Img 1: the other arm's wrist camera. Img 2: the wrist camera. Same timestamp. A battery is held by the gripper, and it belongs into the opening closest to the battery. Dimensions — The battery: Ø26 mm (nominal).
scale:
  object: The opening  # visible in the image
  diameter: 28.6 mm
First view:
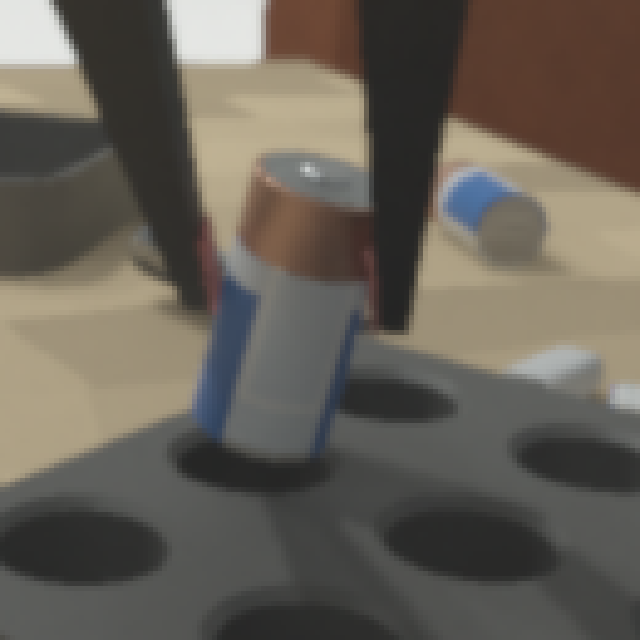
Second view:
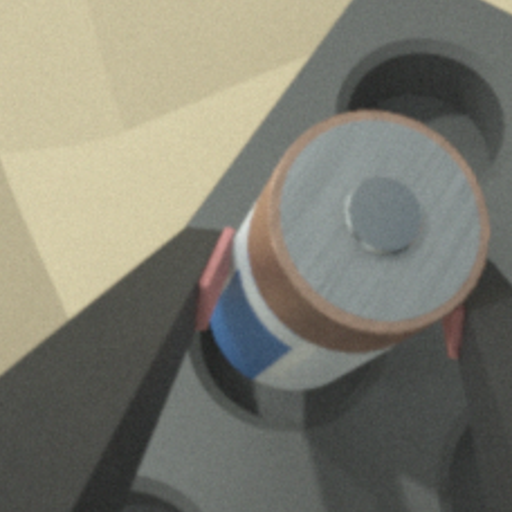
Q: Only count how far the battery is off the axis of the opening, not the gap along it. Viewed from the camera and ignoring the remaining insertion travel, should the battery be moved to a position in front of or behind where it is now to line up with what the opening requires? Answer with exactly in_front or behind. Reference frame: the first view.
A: in_front
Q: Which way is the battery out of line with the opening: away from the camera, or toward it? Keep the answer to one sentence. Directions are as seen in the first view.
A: It is out of line away from the camera.
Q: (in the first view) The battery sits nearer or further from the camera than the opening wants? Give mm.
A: Further, 1.7 mm.
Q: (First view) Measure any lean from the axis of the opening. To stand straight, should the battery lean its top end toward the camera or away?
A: away
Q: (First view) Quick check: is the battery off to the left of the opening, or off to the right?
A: It's off to the right.
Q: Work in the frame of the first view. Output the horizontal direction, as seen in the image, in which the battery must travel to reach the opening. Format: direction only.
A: left
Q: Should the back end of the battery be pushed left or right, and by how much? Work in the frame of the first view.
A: Left, 11.5°
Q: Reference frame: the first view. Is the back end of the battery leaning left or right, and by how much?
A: Right, 11.5°
